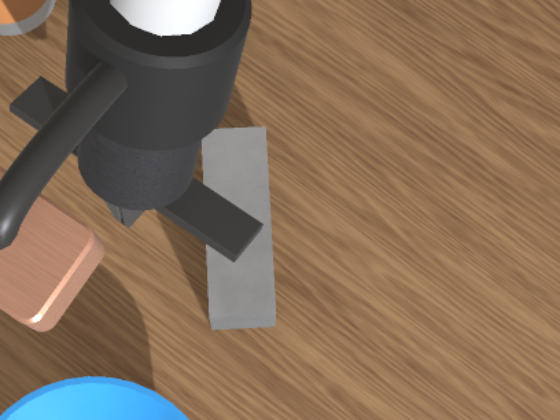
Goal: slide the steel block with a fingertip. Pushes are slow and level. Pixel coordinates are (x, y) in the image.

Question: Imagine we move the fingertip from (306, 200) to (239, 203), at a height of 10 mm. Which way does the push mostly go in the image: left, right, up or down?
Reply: left

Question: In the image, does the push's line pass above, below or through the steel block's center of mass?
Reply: Above it

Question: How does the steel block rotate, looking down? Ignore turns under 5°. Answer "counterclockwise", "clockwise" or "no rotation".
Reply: counterclockwise
